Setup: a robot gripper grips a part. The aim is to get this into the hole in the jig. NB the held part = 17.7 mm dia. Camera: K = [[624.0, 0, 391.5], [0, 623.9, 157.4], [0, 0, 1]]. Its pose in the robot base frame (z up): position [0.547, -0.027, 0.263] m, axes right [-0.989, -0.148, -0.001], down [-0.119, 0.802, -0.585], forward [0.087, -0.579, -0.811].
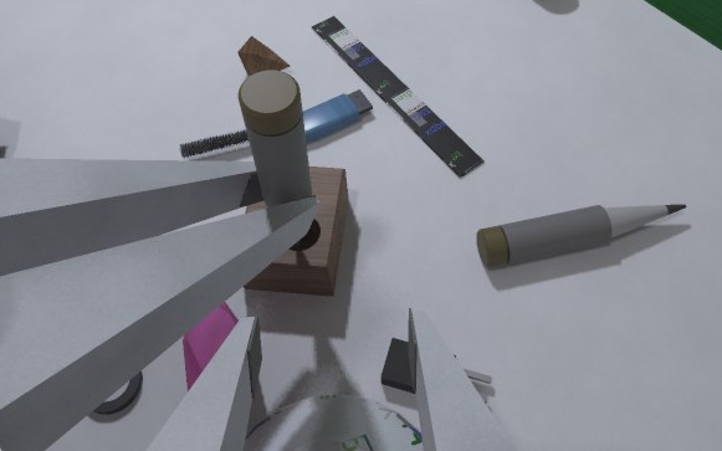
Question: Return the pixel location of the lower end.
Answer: (297, 244)
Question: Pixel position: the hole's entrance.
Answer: (299, 232)
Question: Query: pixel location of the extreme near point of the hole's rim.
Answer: (304, 250)
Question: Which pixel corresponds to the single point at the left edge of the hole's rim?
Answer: (278, 237)
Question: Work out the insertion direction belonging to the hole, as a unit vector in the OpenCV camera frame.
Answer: [0.00, 0.59, 0.81]
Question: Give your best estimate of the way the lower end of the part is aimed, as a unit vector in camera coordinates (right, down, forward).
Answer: [-0.05, 0.55, 0.84]
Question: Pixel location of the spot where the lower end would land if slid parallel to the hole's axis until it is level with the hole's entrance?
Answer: (297, 245)
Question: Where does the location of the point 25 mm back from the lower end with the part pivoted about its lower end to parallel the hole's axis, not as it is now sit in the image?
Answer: (289, 213)
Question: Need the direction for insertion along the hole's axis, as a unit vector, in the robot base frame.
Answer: [0.00, 0.00, -1.00]
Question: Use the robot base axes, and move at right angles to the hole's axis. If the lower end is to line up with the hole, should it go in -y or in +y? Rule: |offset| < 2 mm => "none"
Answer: -y
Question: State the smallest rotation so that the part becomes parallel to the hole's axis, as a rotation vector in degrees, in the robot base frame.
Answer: [2, 3, 0]
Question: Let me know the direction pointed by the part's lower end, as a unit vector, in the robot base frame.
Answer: [0.05, -0.04, -1.00]
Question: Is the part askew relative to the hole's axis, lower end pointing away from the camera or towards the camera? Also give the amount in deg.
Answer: 3° away
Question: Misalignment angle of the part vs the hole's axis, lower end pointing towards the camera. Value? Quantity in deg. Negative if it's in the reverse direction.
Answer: -3
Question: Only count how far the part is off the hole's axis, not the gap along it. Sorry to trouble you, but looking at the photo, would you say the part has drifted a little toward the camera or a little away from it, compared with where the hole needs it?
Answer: toward
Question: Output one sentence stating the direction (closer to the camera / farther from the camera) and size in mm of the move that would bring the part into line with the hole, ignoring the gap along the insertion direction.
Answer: Move it 5.9 mm farther from the camera.
